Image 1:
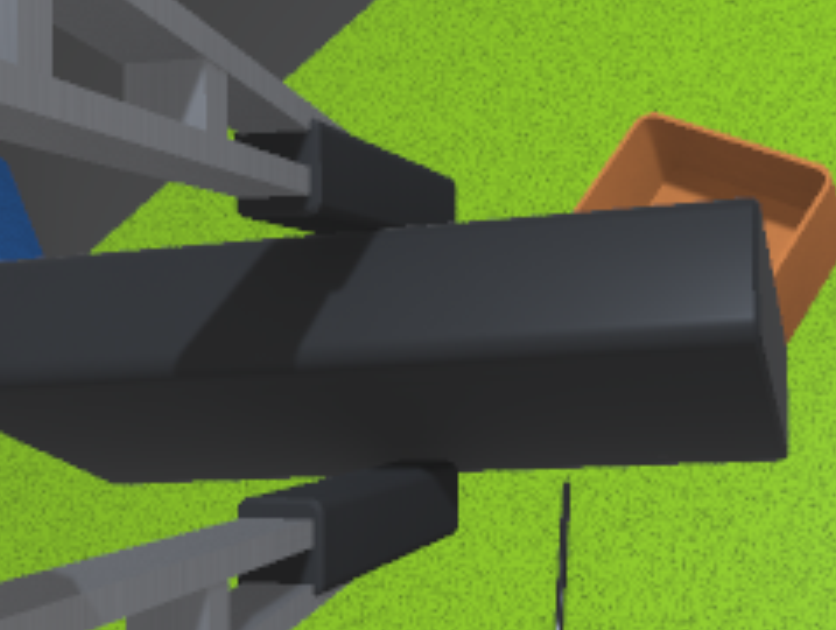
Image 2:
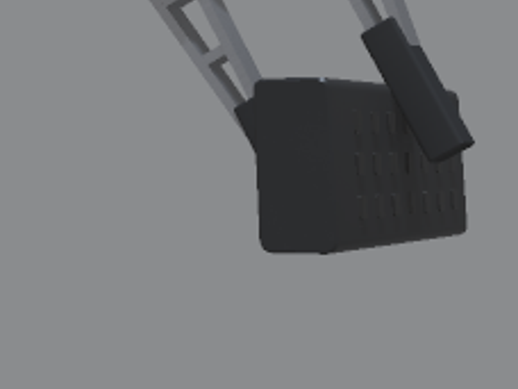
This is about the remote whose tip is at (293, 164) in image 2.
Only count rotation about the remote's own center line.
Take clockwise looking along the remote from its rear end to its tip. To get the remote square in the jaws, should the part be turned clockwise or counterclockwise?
Clockwise

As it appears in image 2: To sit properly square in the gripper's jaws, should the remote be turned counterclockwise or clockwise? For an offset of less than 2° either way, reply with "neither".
Counterclockwise

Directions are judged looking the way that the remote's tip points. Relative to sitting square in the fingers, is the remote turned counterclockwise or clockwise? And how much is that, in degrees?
Counterclockwise, 26°
